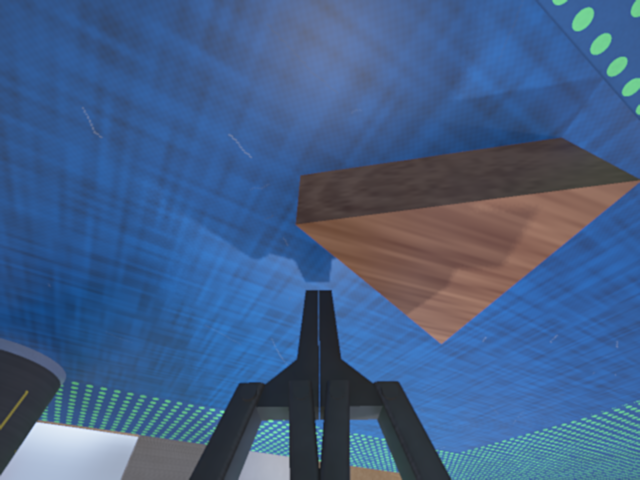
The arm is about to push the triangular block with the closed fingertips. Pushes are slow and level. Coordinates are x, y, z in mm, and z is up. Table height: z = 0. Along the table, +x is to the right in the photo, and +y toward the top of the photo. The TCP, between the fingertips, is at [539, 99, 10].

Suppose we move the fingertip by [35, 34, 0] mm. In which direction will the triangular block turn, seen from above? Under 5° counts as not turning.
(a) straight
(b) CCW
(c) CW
a

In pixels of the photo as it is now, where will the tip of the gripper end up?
[422, 234]

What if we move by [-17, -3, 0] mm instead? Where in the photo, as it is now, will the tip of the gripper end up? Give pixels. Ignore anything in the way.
[279, 302]

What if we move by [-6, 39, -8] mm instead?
[302, 209]

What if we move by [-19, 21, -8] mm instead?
[268, 249]

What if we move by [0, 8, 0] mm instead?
[318, 285]
